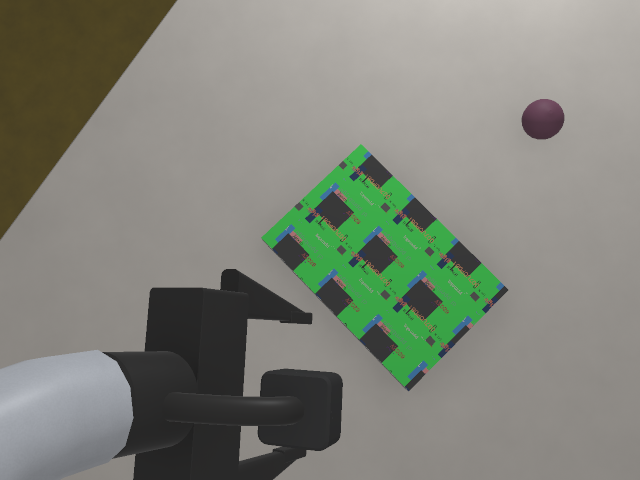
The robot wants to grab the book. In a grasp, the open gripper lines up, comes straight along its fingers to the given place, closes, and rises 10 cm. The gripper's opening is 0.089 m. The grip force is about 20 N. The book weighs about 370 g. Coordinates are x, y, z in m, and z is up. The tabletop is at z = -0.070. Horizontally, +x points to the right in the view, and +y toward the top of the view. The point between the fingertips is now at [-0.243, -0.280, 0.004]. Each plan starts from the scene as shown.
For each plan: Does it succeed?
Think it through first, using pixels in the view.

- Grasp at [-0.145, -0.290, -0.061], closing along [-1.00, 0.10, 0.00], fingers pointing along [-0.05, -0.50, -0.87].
Open fingertips: [366, 383] and [468, 393]
Their height above the table: 0.009 m
Way in: clear.
The fingers overlap it by 0.015 m from their tips.
They meet a corner or a slope.
That's too steep for friction to hold.
Answer: No

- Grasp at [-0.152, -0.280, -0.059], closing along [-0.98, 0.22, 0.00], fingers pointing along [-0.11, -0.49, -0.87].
Open fingertips: [359, 365] and [459, 387]
Their height above the table: 0.011 m
Way in: clear.
The fingers overlap it by 0.013 m from their tips.
They meet a corner or a slope.
That's too steep for friction to hold.
Answer: No
